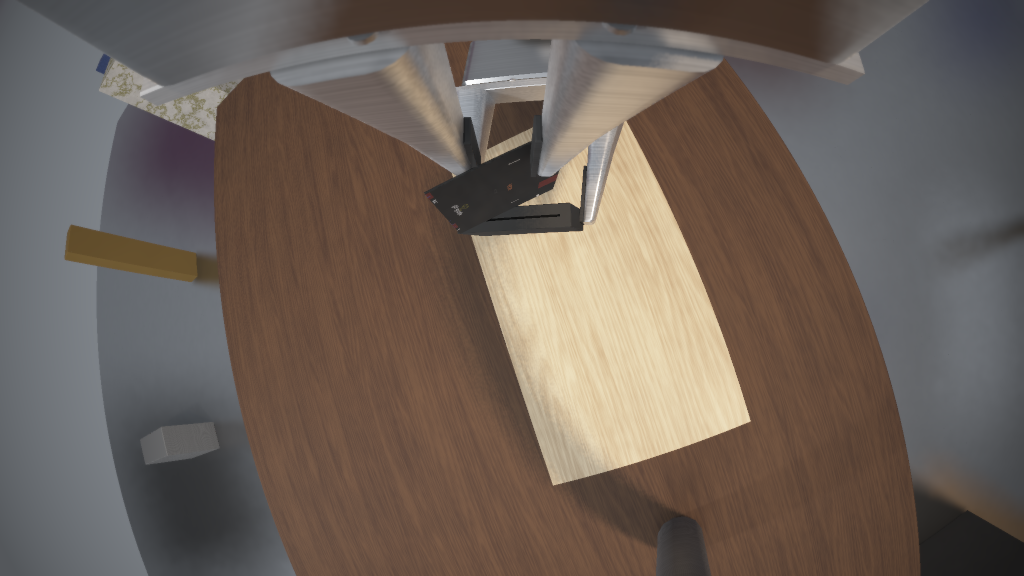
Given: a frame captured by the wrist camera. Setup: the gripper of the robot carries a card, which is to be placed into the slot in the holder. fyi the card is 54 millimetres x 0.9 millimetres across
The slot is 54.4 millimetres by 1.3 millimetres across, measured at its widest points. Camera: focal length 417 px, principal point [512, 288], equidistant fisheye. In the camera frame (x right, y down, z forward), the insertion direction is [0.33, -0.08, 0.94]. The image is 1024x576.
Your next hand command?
Tilt the card's tail end 10.6 degrees toward the bottom of the picture and 16.8 degrees further from the camera, pivoting on its leading end. Turn it 25.1 degrees clockwise, as seen from its tail end. Move the card 4 mm toward the bottom of the picture. Then push it straight in.

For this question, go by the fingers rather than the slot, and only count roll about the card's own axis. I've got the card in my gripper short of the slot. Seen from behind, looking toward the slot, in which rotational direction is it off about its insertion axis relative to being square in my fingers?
Counter-clockwise
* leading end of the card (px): [506, 210]
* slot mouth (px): [511, 218]
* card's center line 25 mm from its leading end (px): [505, 199]
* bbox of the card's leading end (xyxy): [461, 188, 550, 232]
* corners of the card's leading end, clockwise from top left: [461, 231], [549, 188], [550, 190], [462, 232]
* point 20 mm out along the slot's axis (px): [497, 215]
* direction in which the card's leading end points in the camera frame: [0.01, 0.02, 1.00]
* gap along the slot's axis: 10 mm
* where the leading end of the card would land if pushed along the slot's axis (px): [512, 212]
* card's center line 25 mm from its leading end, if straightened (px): [487, 205]
